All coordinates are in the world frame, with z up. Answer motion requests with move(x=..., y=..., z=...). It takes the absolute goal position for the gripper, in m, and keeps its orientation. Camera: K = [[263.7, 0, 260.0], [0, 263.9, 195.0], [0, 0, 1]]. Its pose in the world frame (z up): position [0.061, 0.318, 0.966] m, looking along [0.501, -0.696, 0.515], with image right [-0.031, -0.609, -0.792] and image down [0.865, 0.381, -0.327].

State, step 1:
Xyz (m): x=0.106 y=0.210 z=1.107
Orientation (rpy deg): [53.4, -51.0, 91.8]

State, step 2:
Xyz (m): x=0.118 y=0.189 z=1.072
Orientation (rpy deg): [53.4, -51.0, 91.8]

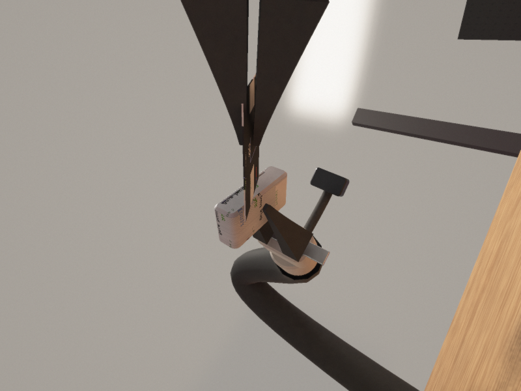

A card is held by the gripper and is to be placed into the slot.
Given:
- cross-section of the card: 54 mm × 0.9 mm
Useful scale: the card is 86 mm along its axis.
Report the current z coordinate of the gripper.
1.072
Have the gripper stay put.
move(x=0.118, y=0.189, z=1.072)
